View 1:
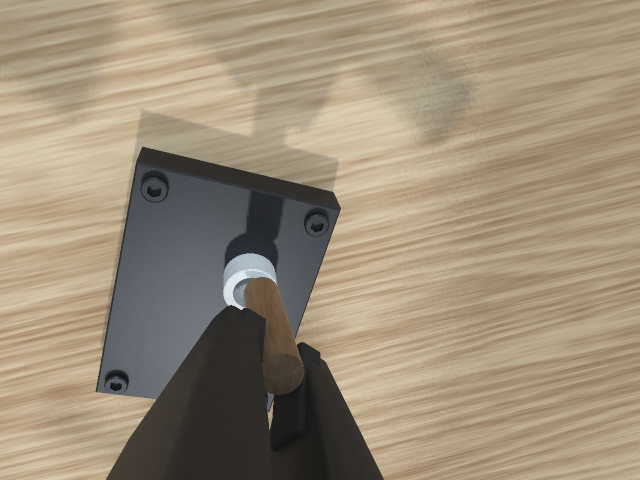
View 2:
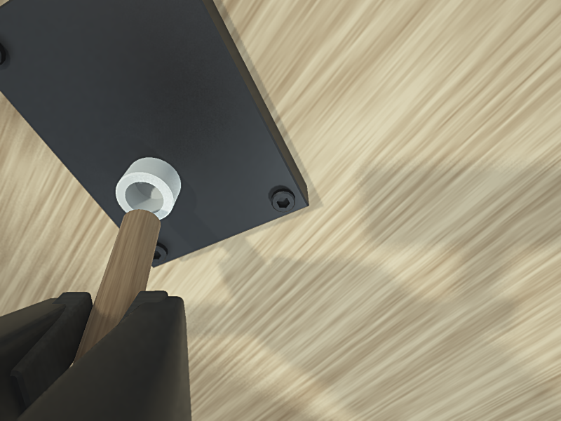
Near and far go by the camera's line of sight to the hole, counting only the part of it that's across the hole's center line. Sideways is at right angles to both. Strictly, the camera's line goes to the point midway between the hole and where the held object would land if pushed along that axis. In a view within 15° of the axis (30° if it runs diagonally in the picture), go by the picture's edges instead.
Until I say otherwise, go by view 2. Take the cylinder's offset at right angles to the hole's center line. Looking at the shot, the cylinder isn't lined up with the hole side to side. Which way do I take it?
Left
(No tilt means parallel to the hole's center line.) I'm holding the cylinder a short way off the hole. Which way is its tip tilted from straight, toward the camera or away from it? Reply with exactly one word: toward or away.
toward
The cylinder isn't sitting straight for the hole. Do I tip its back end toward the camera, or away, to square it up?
Toward
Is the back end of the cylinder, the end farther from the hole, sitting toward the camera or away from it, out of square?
Away from it
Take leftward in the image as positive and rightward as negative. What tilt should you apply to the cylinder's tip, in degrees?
-8°
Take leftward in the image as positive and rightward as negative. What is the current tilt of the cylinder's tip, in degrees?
8°
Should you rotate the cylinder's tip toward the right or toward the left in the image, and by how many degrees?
Toward the right, 8°
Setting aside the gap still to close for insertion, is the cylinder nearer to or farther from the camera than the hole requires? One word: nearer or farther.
farther
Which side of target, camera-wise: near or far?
Far.
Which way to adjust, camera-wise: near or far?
Near.
